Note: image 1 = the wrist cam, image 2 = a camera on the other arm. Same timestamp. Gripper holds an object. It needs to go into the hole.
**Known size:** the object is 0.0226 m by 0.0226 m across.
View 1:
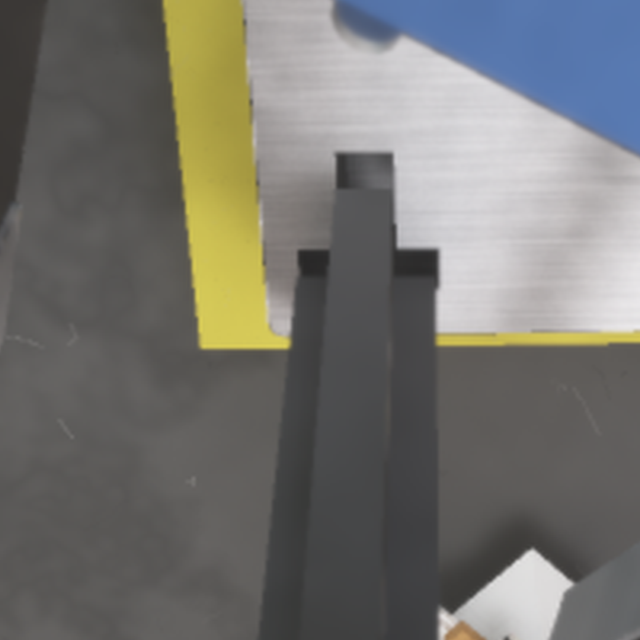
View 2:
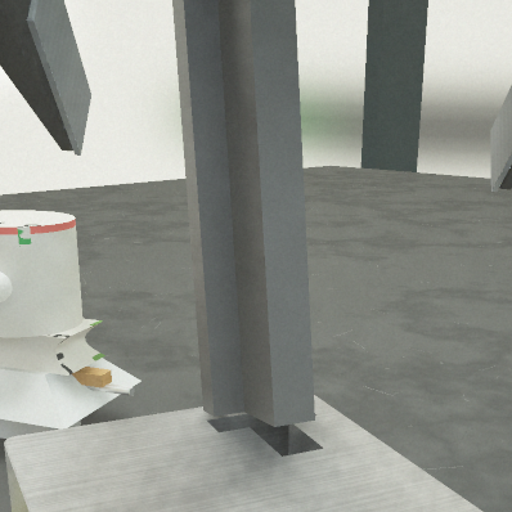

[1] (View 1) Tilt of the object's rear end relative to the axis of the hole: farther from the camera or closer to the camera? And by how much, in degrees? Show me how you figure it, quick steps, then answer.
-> Leading end at (365, 252)
50 mm back along its center line: (355, 448)
If it were straight, that would be at (354, 396)
The difference has a component of 53.4 px farther from the camera
At about 6.57 px/mm, that's 53.4 / 6.57 = 8.1 mm
Its rear end leans asin(8.1 / 50) = 9° that way, so its leading end points closer to the camera
Final answer: farther, 9°
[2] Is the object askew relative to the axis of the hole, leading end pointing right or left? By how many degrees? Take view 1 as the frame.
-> left, 1°
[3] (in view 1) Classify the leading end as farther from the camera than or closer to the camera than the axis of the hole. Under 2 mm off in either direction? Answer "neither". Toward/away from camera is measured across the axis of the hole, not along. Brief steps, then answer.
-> View 1: leading end at (365, 252), hole at (367, 223)
View 2: leading end at (272, 412), hole at (278, 431)
Let g be the gap along the axis, d the offset away from view 1's camera, and s the offset to the right in view 1
s ≈ 0.1 mm
In view 1 it looks 4.5 mm out along the axis: 0.36 g + 0.93 d = 4.5
In view 2 it looks 3.8 mm out along the axis: 0.92 g + 0.37 d - 0.13 s = 3.8
Solving: g = 2.6 mm, d = 3.8 mm
Final answer: farther
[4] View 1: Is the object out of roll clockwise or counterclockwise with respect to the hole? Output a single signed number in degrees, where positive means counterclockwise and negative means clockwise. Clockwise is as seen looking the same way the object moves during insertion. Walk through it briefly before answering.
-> Across its leading end, its midline runs from (294, 252) to (436, 252)
Matched to the hole, that would run from (294, 253) to (436, 251)
So it's rolled about 1° clockwise
Final answer: -1
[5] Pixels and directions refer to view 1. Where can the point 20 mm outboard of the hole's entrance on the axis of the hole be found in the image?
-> (363, 272)
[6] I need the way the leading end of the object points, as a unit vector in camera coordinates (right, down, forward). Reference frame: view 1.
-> [0.00, -0.71, 0.71]
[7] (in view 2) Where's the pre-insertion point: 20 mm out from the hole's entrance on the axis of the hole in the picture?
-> (279, 338)
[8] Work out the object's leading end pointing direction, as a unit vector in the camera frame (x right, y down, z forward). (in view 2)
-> [0.05, 0.98, 0.20]
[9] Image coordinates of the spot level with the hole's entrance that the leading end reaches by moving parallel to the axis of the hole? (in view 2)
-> (271, 424)
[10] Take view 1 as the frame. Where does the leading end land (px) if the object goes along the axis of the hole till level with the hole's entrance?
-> (365, 246)
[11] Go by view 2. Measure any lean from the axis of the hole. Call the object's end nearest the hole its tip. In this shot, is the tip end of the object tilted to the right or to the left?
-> It's tilted to the right.
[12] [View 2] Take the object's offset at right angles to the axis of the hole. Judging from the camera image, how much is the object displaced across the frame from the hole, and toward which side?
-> 1.3 mm toward the left
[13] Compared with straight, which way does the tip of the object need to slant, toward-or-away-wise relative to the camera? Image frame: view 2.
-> Away from the camera
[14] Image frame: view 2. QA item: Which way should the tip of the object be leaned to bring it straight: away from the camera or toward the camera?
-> The tip should be leaned 9° away from the camera.
